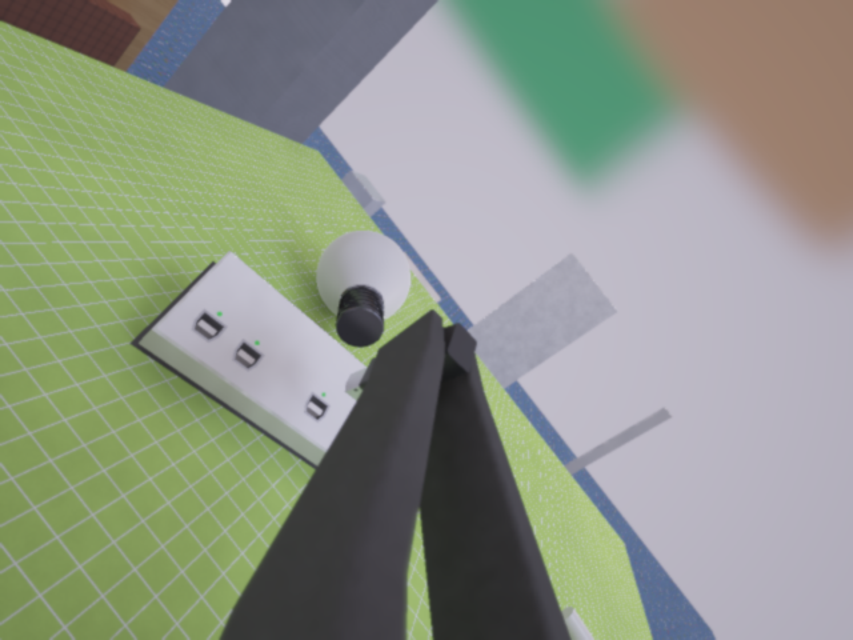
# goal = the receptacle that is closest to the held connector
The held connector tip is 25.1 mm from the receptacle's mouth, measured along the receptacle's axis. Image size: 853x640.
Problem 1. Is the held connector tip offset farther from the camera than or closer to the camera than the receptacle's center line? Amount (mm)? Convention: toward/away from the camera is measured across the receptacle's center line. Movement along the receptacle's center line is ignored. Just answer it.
Farther, 0.9 mm

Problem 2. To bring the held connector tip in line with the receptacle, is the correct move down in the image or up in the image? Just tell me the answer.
Down

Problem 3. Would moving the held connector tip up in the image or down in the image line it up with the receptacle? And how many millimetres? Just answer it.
Down, 1.9 mm

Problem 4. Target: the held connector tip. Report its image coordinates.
(354, 388)

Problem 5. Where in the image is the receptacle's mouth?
(316, 408)

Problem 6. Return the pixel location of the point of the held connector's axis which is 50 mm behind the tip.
(456, 349)

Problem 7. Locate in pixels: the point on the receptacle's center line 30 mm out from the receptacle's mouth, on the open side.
(362, 391)

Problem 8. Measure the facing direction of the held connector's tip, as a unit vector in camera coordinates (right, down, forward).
[-0.70, 0.33, 0.63]

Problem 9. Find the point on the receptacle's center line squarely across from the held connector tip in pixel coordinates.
(354, 394)

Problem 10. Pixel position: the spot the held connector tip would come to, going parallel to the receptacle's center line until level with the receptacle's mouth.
(316, 402)
